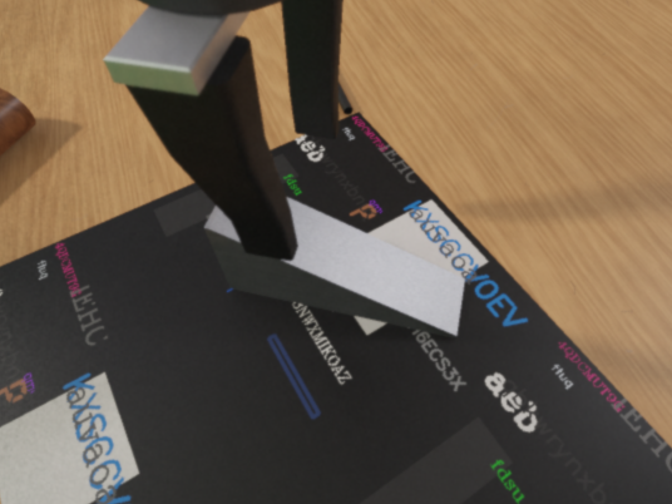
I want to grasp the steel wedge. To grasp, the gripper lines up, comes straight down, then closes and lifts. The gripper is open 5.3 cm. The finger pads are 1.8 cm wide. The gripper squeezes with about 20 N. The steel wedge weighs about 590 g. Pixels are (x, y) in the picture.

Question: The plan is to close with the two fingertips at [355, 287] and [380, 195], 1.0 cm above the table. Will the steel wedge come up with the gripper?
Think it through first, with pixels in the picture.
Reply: Way in: a finger hits the steel wedge at [332, 264].
Answer: No
